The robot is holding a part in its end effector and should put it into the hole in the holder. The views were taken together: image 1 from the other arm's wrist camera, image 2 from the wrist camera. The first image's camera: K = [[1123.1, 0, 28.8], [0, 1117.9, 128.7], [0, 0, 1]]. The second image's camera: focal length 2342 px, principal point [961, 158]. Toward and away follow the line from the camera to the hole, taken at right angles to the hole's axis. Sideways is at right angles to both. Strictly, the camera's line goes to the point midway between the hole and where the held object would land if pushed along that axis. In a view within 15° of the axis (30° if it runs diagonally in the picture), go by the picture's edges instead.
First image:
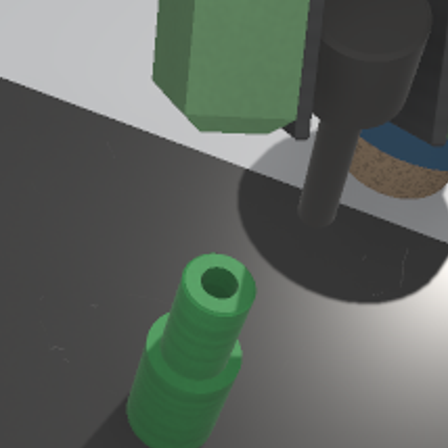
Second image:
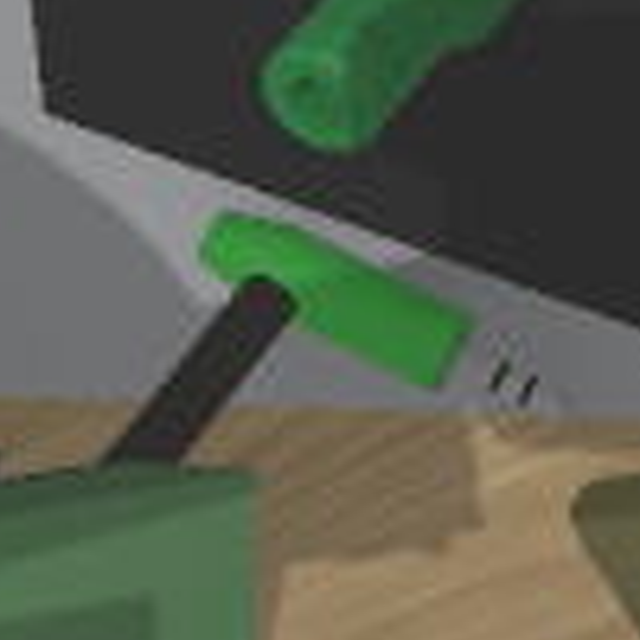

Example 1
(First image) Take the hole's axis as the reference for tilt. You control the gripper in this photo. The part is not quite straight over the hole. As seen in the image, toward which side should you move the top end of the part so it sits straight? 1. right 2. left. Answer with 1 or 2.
1
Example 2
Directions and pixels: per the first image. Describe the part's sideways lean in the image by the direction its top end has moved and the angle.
Left, 4.8°
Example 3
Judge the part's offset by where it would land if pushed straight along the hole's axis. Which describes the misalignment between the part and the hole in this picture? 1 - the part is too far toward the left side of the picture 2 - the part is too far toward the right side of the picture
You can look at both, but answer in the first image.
2
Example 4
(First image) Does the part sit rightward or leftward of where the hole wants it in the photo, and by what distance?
Rightward, 7.7 mm
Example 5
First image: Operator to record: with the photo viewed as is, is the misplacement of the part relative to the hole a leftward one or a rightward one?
Rightward
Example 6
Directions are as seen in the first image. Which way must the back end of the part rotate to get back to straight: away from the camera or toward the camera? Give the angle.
Away from the camera, 11.9°
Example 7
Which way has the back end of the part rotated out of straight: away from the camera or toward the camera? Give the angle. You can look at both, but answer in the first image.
Toward the camera, 11.9°
